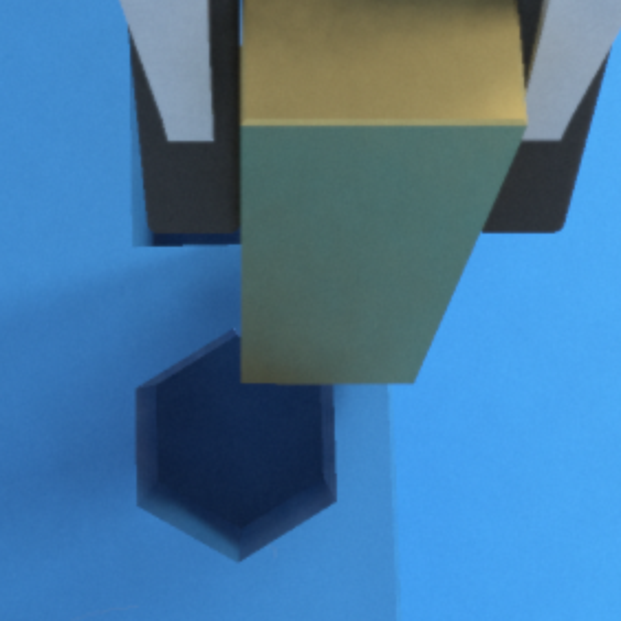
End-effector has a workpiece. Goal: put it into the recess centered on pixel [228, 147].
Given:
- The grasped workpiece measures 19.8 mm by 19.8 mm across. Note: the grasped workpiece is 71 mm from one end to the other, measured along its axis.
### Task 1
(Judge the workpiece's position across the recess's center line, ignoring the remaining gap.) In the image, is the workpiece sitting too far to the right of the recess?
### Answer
Yes
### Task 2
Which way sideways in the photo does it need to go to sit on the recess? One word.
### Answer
left
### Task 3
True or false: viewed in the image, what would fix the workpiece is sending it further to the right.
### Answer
False
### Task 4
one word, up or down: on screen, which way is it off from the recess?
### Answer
down
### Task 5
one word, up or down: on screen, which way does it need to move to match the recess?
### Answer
up
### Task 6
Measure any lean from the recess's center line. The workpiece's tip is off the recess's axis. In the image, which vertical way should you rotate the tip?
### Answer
Up
